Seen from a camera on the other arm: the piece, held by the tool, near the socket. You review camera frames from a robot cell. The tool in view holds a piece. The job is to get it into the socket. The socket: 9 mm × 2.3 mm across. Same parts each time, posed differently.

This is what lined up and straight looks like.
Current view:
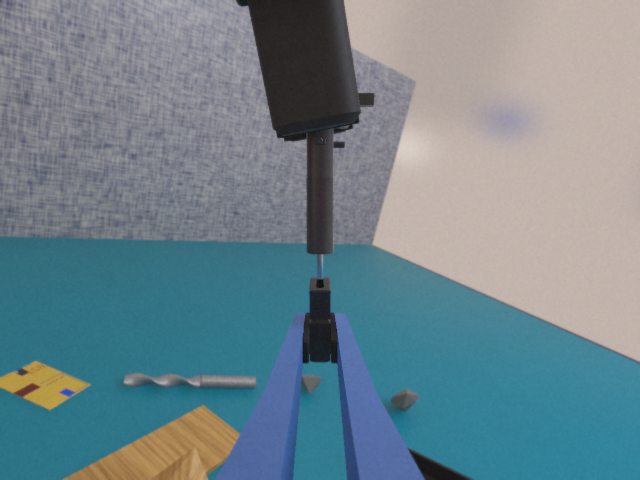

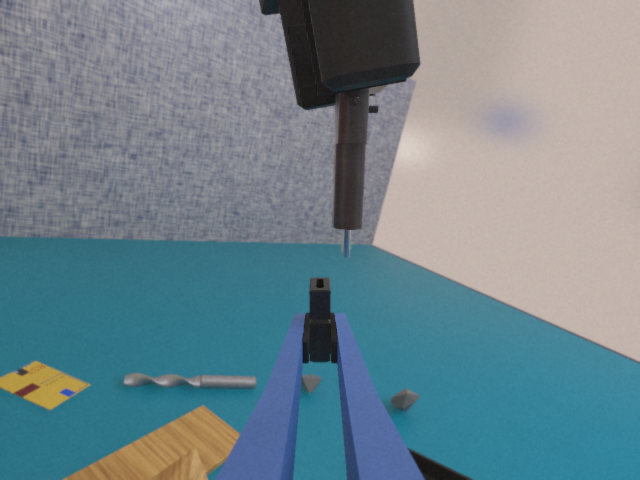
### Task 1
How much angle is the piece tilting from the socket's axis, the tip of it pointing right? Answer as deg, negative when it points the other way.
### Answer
-1.2
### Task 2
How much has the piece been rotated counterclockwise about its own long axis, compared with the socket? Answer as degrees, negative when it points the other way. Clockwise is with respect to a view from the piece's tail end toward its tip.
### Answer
1.6
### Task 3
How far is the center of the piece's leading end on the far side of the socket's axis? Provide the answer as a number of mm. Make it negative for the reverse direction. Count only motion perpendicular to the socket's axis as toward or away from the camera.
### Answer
-8.1
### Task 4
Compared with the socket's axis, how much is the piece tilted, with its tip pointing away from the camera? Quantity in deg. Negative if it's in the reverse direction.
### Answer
0.6
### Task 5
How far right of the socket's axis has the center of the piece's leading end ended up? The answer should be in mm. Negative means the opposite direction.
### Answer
7.6
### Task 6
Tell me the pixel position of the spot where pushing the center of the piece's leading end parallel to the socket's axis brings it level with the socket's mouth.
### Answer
(345, 292)
